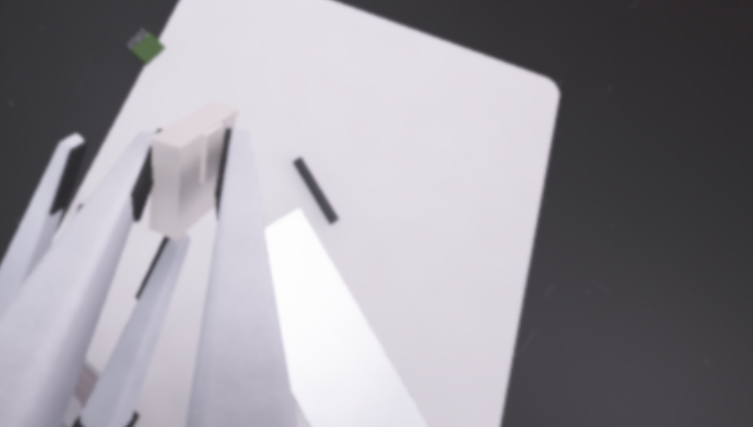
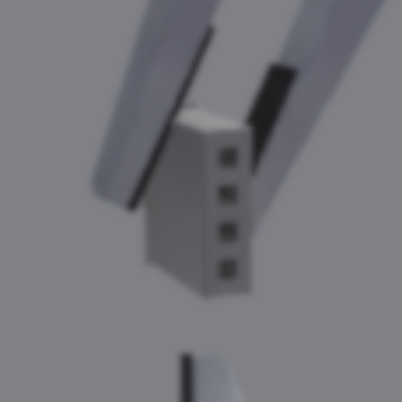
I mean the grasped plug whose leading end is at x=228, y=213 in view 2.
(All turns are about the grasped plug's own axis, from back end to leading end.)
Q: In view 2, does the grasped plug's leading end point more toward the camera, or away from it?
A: toward
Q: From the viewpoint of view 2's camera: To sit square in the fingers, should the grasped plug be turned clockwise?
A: yes
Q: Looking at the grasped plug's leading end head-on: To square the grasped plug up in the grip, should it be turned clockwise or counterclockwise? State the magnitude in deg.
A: 26.0° clockwise
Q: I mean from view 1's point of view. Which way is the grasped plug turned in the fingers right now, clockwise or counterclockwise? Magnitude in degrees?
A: 26.0° clockwise
